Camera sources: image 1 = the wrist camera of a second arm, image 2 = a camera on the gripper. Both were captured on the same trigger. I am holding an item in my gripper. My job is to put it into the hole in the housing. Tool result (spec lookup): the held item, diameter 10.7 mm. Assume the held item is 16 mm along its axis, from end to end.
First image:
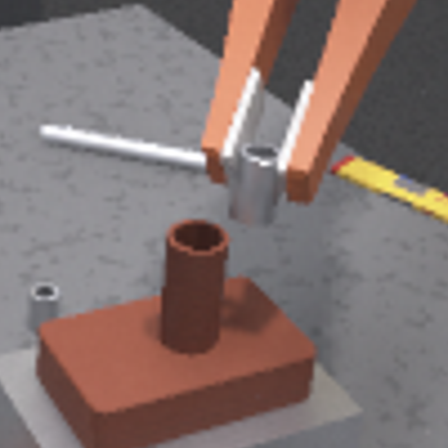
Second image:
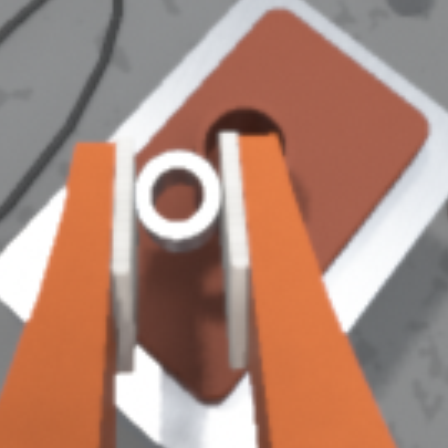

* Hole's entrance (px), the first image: (198, 236)
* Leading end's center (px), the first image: (251, 216)
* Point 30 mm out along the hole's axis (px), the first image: (210, 118)
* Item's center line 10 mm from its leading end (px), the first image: (258, 176)
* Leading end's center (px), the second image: (180, 211)
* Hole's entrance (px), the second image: (245, 146)
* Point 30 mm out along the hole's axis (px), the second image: (256, 73)
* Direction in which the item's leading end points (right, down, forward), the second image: [-0.06, 0.35, 0.94]
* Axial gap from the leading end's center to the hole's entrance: 2.8 mm
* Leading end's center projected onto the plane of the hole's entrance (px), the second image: (180, 216)
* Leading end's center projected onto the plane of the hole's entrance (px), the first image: (249, 226)
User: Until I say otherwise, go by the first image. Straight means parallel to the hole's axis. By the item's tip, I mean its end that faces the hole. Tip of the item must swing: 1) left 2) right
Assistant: 2
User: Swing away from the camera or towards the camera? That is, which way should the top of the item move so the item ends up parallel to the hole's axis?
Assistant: Towards
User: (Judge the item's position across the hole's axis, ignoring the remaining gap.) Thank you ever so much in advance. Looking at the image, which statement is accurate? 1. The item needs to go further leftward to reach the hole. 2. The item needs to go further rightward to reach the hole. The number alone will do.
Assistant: 1
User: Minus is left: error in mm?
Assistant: 11.4 mm
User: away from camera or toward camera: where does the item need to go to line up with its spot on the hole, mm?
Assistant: toward camera, 6.7 mm
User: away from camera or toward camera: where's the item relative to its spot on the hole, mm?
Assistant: away from camera, 6.7 mm
